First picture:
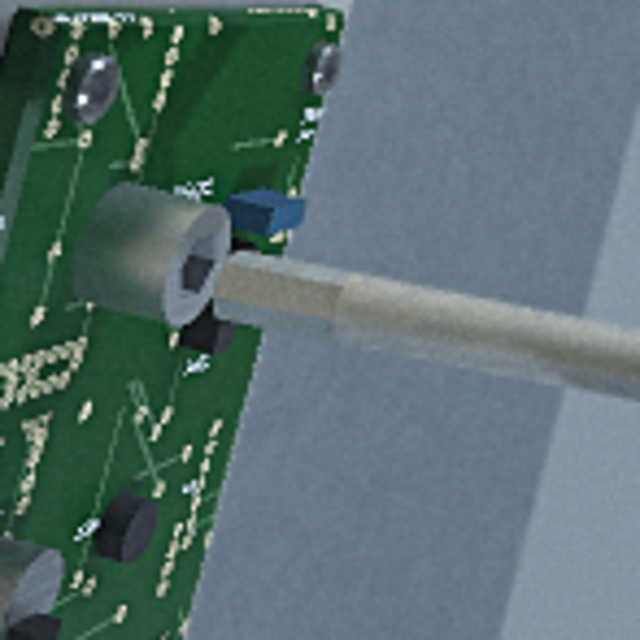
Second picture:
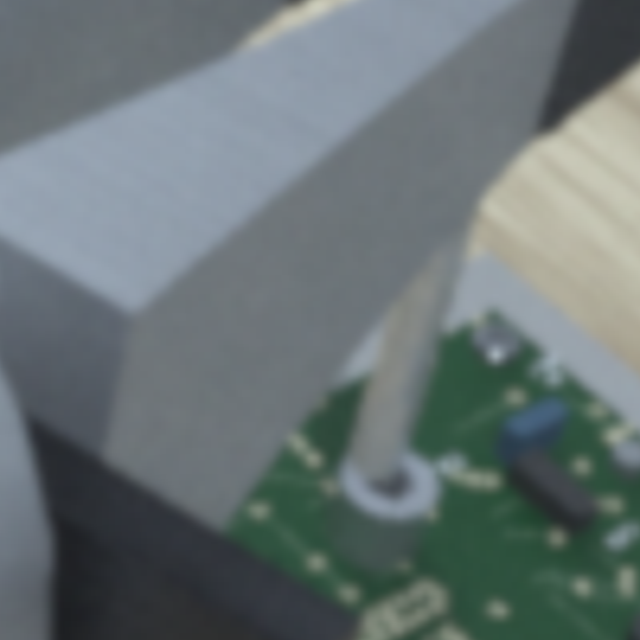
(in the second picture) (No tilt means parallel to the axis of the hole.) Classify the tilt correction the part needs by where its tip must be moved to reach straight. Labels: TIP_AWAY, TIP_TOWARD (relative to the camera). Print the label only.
TIP_AWAY
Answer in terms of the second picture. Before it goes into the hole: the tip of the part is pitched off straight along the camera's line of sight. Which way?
Toward the lens
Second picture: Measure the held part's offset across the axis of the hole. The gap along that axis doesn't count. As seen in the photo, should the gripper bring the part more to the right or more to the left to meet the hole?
It should bring it more to the right.
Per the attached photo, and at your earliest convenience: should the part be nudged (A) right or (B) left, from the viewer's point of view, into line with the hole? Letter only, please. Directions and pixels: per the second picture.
A
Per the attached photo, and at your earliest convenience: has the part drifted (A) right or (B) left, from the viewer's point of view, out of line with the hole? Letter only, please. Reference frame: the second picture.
B
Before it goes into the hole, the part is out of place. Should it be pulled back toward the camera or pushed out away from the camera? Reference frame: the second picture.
Pushed out
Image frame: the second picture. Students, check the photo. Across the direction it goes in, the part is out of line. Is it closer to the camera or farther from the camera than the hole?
Closer
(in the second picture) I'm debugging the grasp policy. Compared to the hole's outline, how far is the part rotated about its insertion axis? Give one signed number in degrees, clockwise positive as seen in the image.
-12°
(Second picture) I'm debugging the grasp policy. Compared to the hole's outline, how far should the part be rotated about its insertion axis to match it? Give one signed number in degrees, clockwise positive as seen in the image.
12°
